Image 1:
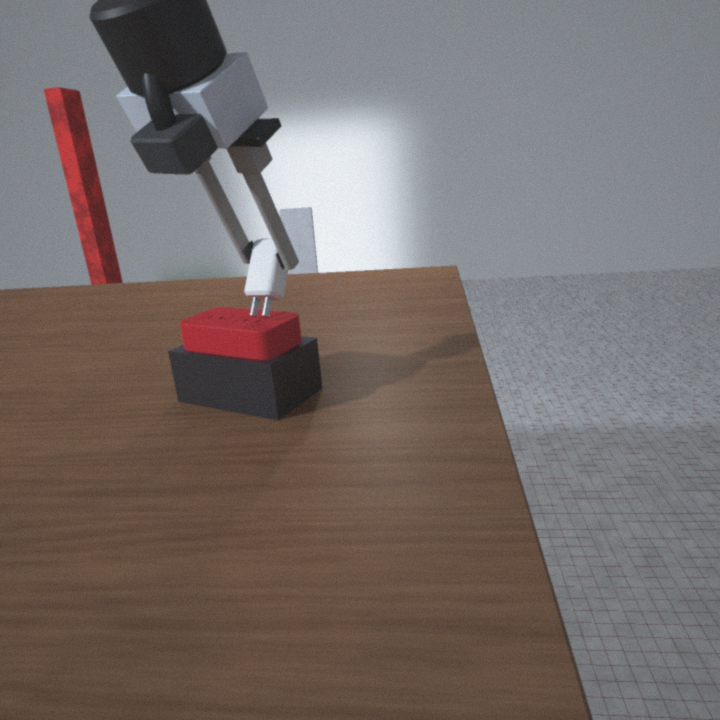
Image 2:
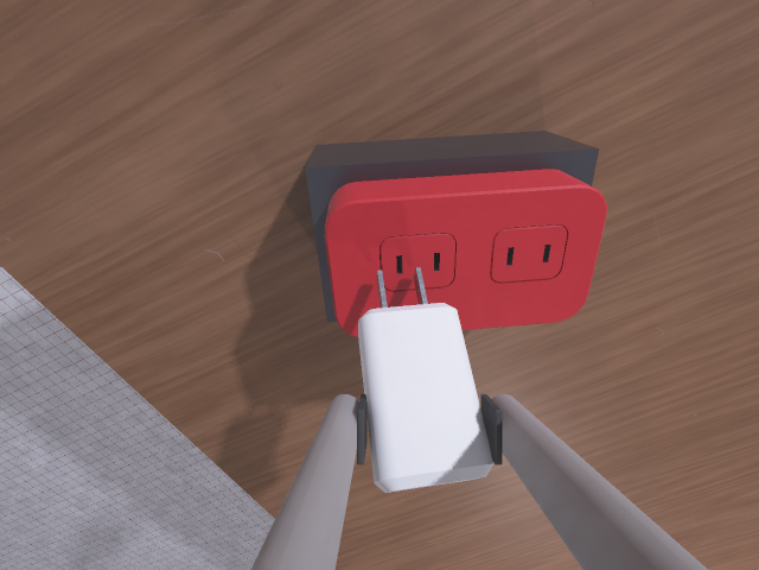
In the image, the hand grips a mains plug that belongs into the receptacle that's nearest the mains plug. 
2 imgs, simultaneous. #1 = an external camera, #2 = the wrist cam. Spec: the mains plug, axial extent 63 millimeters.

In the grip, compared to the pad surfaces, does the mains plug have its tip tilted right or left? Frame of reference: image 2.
Left
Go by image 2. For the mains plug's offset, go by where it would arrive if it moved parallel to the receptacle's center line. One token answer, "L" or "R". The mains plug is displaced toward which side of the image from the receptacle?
L
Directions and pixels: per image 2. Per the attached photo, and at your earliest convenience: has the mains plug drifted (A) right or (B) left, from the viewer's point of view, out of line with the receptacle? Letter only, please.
B
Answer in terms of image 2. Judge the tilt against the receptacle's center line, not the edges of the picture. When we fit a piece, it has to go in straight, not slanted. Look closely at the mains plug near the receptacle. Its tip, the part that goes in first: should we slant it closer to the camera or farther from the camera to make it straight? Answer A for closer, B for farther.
B
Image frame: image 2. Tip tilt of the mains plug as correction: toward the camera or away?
As correction, the tip should be tilted 33° away from the camera.
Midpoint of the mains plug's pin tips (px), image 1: (259, 316)
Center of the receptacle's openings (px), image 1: (252, 320)
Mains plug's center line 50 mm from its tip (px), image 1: (270, 257)
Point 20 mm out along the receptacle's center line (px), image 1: (248, 296)
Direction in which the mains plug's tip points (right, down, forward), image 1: [-0.15, 0.97, -0.17]
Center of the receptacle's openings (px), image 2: (418, 263)
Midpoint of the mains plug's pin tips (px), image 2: (397, 272)
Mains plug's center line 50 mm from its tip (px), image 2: (424, 430)
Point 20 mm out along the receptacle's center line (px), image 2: (427, 292)
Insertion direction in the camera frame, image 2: [-0.07, -0.48, 0.87]
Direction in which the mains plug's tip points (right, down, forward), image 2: [-0.13, -0.87, 0.47]
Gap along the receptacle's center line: 3.6 mm
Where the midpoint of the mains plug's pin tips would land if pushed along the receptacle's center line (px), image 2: (396, 268)
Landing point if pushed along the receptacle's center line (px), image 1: (260, 320)
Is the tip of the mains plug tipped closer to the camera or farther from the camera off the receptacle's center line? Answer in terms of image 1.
Closer
